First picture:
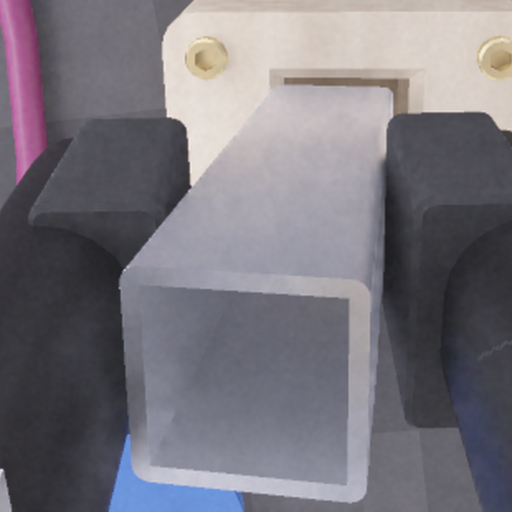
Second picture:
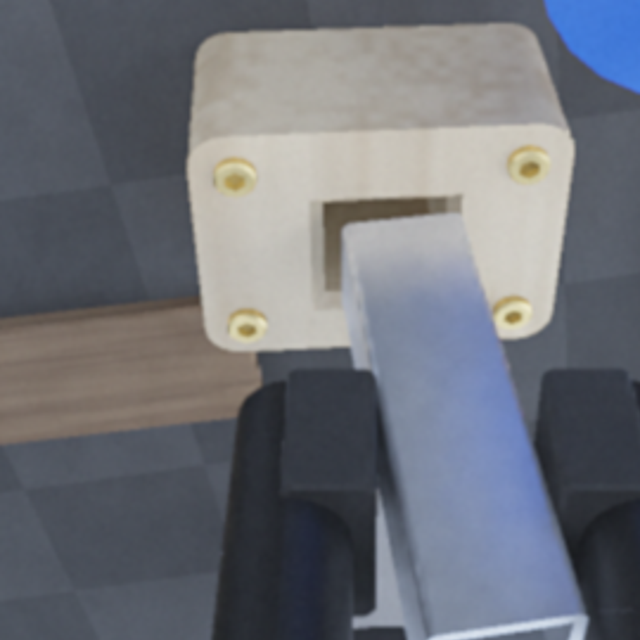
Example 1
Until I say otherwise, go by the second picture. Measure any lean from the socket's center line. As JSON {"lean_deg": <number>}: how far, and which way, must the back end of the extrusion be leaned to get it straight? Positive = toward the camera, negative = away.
{"lean_deg": 5}
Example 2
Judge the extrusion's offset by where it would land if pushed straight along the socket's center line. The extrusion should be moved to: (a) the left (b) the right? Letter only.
a
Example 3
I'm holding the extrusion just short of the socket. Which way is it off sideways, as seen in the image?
Right.
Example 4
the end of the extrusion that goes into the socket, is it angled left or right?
left
